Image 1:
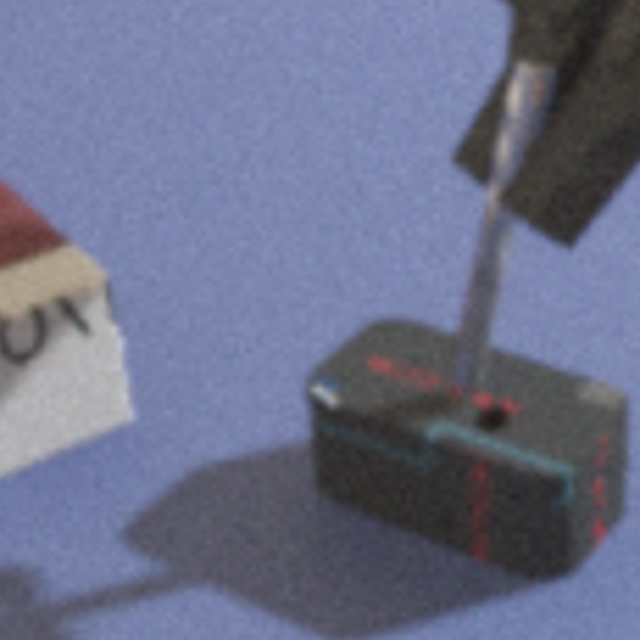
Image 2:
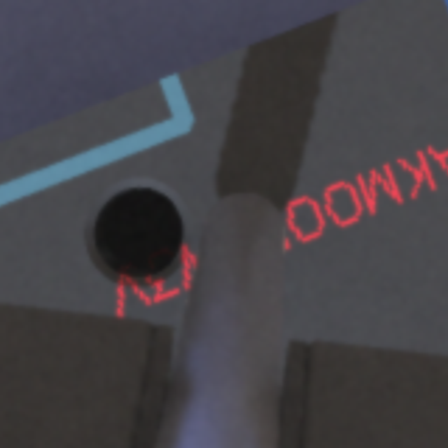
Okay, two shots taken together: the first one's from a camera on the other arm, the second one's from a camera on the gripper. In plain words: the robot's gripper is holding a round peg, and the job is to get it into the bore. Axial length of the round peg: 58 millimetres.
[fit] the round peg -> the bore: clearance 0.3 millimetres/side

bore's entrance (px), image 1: (490, 417)
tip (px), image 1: (463, 384)
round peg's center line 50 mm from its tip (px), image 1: (525, 111)
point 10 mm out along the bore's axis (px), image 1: (489, 367)
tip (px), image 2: (244, 232)
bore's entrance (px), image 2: (138, 232)
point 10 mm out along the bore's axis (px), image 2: (133, 235)
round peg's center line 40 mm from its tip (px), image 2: (219, 433)
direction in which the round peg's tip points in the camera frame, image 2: [-0.01, -0.04, 1.00]
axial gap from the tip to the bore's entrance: 2 mm
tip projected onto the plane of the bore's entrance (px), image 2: (243, 231)
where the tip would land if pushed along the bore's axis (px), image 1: (463, 396)
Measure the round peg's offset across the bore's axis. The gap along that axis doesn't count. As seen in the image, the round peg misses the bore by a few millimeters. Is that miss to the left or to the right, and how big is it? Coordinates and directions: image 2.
To the right, 8 mm
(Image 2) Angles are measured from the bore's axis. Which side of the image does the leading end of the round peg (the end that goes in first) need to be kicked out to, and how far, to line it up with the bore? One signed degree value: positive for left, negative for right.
3°
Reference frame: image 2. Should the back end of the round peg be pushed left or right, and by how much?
Right, 3°
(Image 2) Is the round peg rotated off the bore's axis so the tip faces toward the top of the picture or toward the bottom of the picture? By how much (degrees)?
up, 13 degrees
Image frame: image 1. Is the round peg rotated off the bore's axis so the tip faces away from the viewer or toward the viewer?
toward
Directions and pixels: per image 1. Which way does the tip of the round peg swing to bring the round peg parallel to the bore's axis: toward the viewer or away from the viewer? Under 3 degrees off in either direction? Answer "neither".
away
